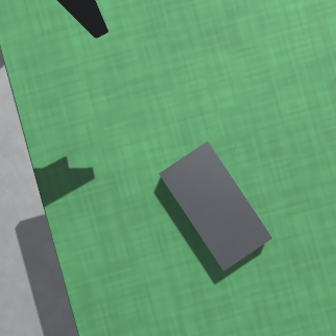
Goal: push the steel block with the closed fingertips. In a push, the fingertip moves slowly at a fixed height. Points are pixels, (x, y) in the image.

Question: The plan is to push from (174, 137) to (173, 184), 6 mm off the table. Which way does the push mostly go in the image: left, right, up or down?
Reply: down

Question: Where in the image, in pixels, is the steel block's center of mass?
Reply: (215, 204)

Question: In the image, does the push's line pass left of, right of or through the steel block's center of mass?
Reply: Left of it

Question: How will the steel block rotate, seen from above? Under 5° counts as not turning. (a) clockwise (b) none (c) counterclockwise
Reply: c
